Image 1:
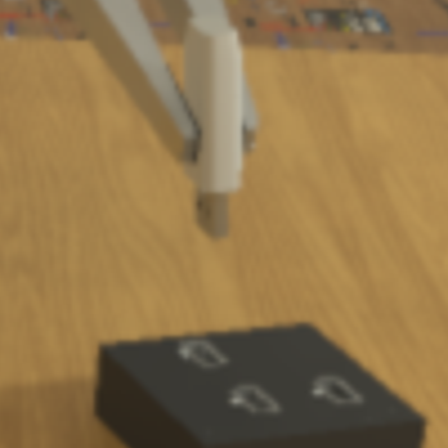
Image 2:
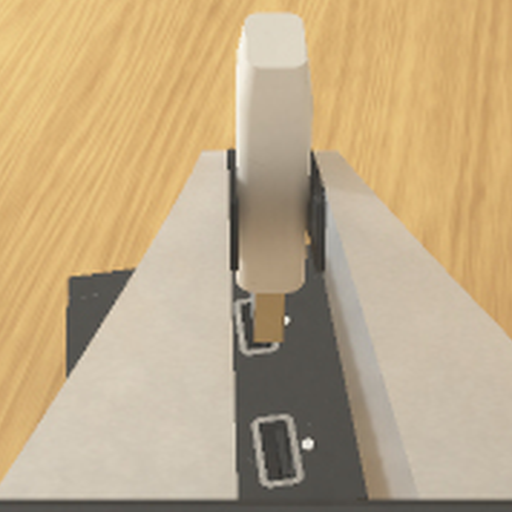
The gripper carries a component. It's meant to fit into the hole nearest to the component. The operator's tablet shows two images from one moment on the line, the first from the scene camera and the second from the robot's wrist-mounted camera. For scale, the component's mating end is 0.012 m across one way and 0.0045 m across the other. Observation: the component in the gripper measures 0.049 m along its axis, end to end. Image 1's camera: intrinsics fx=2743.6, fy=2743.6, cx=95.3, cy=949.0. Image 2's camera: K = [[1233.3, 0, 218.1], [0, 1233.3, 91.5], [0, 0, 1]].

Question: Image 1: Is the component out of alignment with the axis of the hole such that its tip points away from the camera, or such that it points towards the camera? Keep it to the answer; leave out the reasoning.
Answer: Away
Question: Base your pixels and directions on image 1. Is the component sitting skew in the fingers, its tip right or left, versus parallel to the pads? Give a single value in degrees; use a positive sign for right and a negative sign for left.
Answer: 0
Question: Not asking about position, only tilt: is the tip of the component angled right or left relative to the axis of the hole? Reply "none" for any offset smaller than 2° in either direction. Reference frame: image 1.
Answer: Right
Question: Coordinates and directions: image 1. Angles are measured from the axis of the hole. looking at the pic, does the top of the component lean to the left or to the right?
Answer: left
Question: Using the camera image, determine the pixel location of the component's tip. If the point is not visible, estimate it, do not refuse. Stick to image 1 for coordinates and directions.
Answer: (211, 230)
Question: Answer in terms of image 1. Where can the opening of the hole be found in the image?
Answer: (203, 352)
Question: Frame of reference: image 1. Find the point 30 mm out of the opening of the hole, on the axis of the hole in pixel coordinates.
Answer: (214, 234)
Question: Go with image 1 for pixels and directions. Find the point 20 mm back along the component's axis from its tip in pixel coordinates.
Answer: (212, 148)
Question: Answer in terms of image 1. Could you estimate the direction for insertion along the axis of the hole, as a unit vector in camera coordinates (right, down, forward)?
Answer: [-0.07, 0.82, 0.56]
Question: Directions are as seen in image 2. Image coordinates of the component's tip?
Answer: (267, 315)
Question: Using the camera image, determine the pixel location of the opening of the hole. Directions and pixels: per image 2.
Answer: (277, 449)
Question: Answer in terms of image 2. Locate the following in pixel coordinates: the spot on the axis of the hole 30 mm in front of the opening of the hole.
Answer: (263, 318)
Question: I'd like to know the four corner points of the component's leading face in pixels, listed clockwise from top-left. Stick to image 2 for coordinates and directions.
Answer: (251, 288), (280, 288), (283, 343), (253, 343)
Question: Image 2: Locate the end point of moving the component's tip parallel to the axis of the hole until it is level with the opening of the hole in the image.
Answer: (281, 451)
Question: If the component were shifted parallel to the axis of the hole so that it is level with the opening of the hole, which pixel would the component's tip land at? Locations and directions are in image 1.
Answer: (200, 352)
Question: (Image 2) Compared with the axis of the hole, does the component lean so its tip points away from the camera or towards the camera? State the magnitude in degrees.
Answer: 0°
